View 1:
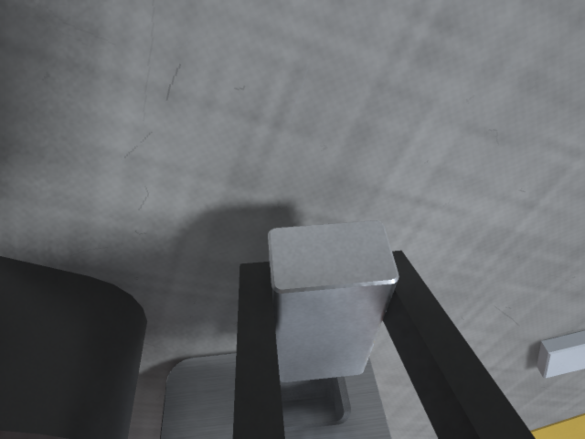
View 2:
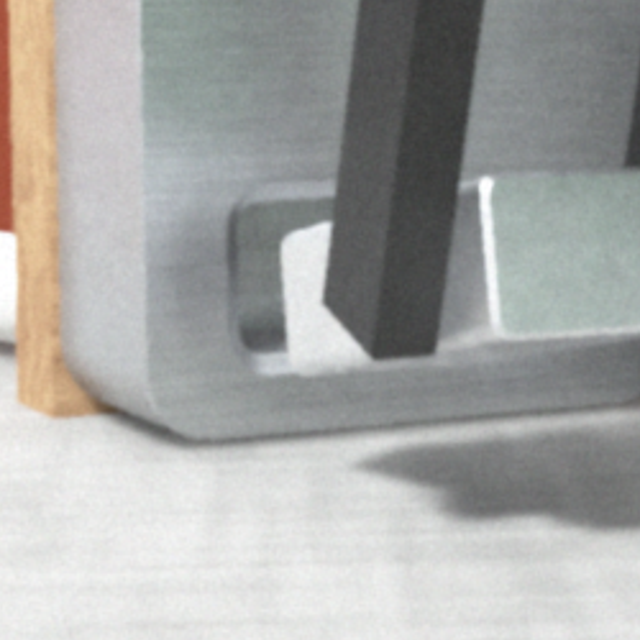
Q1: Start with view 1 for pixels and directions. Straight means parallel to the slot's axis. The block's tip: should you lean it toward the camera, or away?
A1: toward
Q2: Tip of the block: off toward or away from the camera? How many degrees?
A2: Away, 10.7°
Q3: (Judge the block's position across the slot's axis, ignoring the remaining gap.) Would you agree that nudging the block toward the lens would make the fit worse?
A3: No
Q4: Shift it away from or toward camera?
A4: Toward
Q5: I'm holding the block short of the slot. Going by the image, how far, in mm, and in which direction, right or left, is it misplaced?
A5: 5 mm, right
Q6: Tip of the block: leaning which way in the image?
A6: Left
